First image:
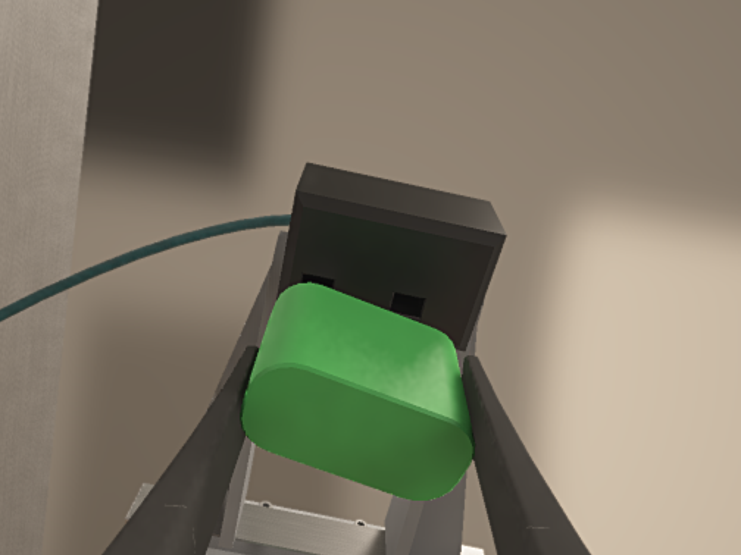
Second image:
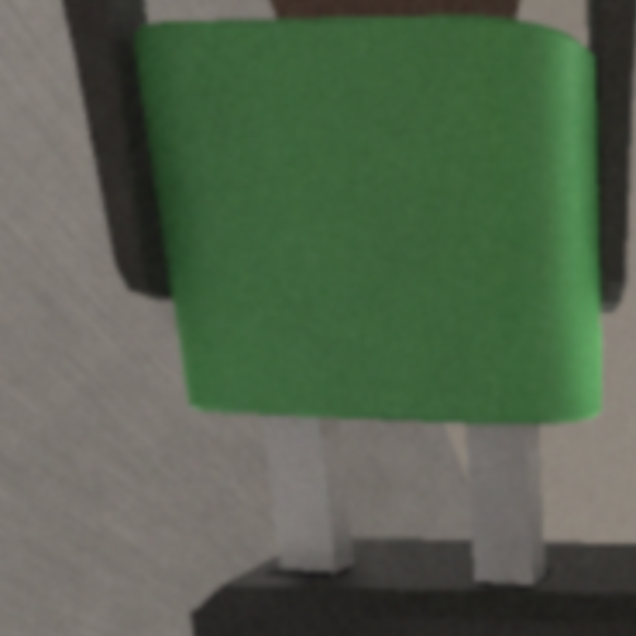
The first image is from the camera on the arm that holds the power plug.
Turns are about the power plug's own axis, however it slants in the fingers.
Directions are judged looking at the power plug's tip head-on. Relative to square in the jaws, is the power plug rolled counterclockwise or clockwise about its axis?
counterclockwise

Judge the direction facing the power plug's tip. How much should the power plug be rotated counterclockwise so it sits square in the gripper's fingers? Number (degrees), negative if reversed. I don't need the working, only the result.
-21

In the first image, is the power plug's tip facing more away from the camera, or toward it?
away
